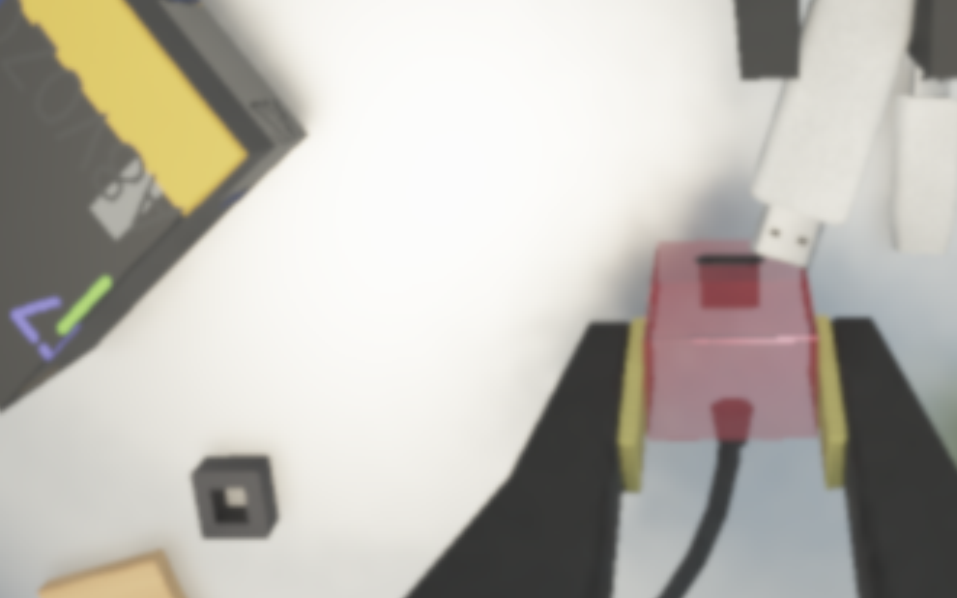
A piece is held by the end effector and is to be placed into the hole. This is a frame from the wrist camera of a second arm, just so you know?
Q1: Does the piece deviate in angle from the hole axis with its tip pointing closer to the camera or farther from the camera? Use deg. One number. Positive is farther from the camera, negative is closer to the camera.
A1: -9
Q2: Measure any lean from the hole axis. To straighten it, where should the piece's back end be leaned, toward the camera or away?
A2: It should be leaned toward the camera.
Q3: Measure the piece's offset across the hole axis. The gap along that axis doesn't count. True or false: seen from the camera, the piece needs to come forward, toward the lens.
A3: False
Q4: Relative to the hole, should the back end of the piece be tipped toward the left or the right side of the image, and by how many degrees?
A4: Toward the left side, 18 degrees
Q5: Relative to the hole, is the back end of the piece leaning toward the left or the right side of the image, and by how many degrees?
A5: Toward the right side, 18 degrees
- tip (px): (779, 258)
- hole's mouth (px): (729, 259)
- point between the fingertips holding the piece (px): (853, 60)
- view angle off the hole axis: 68°
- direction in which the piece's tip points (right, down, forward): [-0.30, 0.92, 0.23]
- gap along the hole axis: 5 mm
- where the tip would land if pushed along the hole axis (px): (779, 294)
